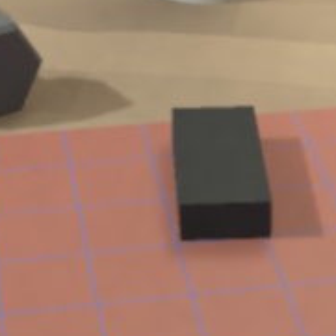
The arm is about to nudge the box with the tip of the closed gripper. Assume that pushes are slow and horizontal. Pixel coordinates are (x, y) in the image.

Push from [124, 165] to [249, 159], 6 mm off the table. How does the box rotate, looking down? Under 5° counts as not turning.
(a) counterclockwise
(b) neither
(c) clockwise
c
